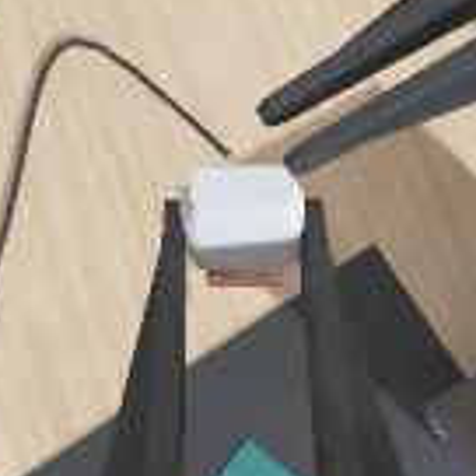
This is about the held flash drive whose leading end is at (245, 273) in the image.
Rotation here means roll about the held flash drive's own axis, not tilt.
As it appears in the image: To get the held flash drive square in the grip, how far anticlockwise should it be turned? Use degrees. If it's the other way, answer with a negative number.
+0.1

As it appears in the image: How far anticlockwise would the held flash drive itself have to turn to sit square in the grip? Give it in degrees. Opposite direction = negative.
+0.1

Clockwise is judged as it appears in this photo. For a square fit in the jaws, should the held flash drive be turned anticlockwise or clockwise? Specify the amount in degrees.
0.1° anticlockwise
